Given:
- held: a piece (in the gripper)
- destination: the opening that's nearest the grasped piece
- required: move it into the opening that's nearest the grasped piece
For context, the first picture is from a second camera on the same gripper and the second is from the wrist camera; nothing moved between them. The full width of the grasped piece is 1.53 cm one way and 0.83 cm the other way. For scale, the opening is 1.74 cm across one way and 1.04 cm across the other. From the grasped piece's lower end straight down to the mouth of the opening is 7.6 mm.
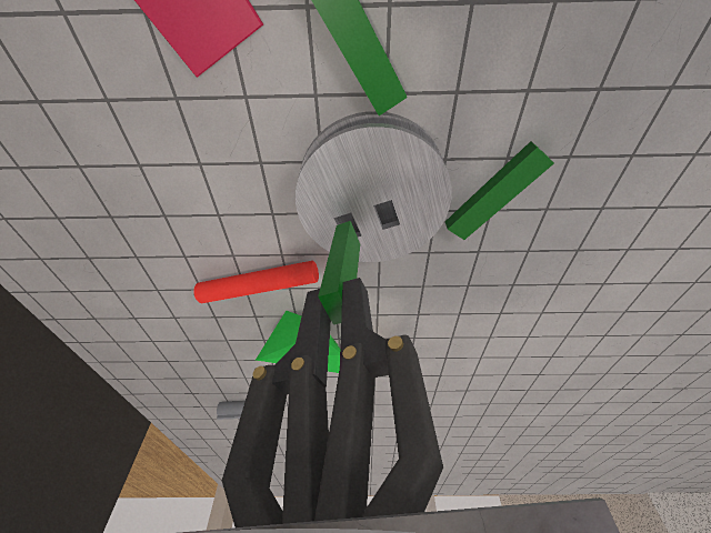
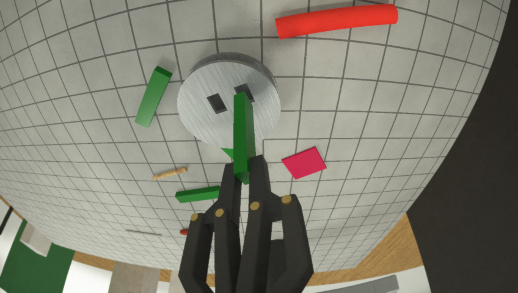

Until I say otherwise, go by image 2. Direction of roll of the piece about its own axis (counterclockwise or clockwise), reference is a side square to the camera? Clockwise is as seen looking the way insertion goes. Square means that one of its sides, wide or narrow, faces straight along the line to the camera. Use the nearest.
Counterclockwise
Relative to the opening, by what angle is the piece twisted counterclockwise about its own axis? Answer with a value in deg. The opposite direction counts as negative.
1
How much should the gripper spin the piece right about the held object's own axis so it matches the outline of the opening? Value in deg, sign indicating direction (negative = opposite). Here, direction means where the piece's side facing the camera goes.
1
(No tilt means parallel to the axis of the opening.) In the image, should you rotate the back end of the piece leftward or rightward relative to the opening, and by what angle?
Leftward, 5°
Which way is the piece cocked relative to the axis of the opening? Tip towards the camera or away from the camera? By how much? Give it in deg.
10 degrees towards
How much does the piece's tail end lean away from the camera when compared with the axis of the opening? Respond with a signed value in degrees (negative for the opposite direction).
10
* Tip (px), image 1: (348, 234)
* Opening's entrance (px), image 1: (348, 227)
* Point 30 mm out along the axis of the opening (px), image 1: (347, 262)
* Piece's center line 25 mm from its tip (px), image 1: (344, 258)
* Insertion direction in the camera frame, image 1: [0.00, -0.69, 0.73]
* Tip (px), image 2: (243, 100)
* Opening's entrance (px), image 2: (244, 94)
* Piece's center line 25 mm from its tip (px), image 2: (244, 126)
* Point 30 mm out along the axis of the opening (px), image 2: (242, 118)
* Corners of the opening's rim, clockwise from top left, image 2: (233, 87), (246, 83), (255, 101), (242, 105)
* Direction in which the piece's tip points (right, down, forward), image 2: [-0.06, -0.81, 0.58]
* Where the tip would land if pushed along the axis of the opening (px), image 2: (244, 95)
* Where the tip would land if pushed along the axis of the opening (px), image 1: (348, 226)
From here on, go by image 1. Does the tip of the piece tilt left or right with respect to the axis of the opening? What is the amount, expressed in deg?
4 degrees right
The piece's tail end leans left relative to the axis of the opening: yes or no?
Yes
